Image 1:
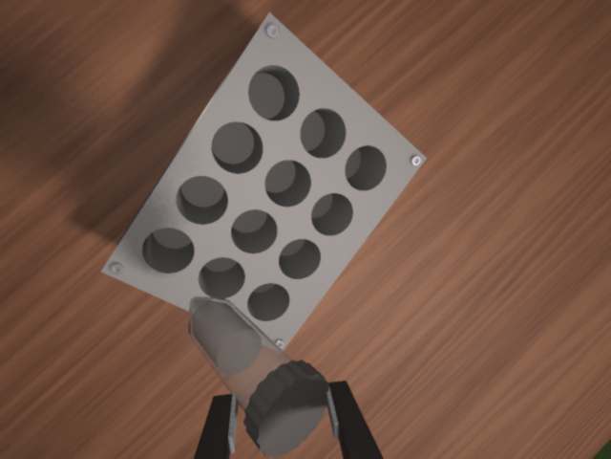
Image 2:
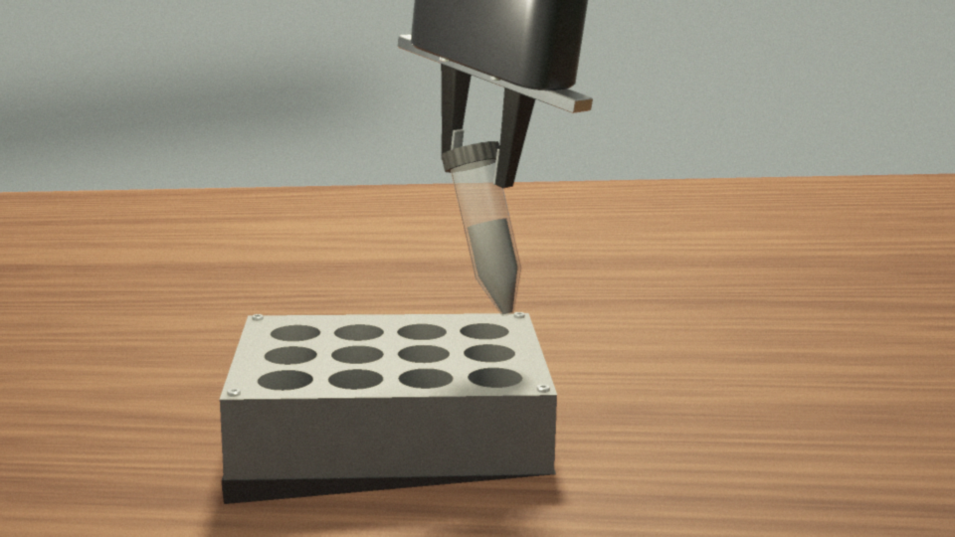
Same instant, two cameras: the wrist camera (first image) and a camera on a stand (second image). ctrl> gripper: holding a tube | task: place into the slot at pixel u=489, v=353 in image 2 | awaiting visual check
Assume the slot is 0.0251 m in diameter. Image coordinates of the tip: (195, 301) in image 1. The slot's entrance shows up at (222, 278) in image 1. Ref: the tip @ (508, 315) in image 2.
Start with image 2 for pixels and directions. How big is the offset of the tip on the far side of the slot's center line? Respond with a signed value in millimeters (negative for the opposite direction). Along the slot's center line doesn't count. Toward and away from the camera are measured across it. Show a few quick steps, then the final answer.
Image 2: tip at (508, 315), slot at (489, 353)
Image 1: tip at (195, 301), slot at (222, 278)
Let g be the gap along the axis, d the offset away from image 2's camera, and s the offset to the right in image 2
s ≈ 8.5 mm
In image 2 it looks 17.8 mm out along the axis: 0.94 g + 0.35 d = 17.8
In image 1 it looks -13.3 mm across the axis (right is positive): 0.73 d - 0.68 s = -13.3
Solving: g = 22.8 mm, d = -10.3 mm
Final answer: -10.3
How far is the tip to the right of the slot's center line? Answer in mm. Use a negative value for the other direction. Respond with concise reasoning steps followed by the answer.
Tip at (508, 315), slot at (489, 353)
Gap along the axis ≈ 22.9 mm
Pushed straight in, it lands at (507, 361)
Its miss has a component of 17.8 px to the right
Scale that way ≈ 2.1 px/mm
Offset = 17.8 / 2.1 = 8.5 mm
Final answer: 8.5
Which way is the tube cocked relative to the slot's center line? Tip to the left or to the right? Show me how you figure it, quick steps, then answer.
Tip at (508, 315)
50 mm back along its center line: (484, 211)
If it were straight, that would be at (510, 210)
The difference has a component of 26.5 px to the left
At about 2.17 px/mm, that's 26.5 / 2.17 = 12.2 mm
Its tail end leans asin(12.2 / 50) = 14° that way, so its tip points to the right
Final answer: Right
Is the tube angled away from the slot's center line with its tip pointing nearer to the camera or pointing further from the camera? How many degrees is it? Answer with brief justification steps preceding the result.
If it were straight, the tube would be seen about 71° from end-on
It's seen about 90° from end-on
Its tail end leans 90 - 71 = 19° further from the camera, so its tip points nearer to the camera
Final answer: Nearer, 19°
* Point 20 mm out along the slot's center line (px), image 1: (223, 296)
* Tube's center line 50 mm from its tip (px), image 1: (247, 360)
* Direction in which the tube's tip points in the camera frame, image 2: [0.22, 0.97, -0.04]
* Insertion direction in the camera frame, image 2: [-0.02, 0.96, 0.28]
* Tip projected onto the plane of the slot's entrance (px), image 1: (196, 280)
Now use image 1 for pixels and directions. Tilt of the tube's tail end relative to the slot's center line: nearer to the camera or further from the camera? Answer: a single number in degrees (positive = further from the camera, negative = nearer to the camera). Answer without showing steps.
0
